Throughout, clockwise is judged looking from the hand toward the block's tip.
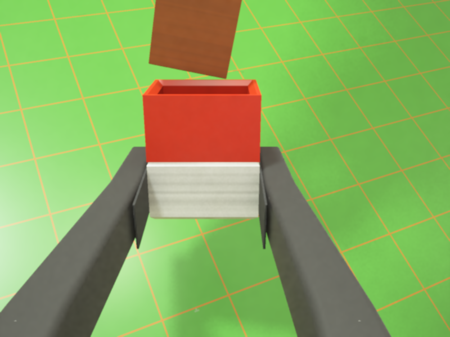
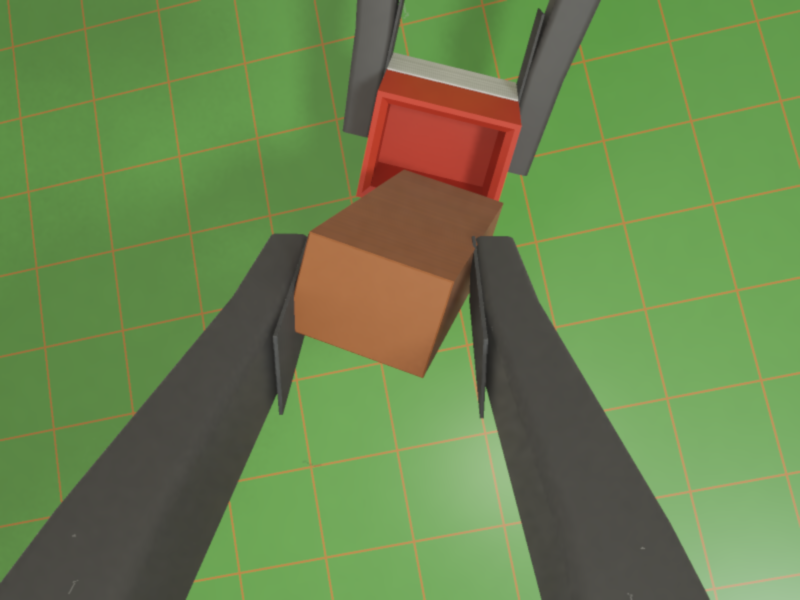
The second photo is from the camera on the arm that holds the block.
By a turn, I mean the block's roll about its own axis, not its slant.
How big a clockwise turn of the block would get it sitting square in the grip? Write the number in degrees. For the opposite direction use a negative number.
-16
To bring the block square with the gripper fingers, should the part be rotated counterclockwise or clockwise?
Counterclockwise
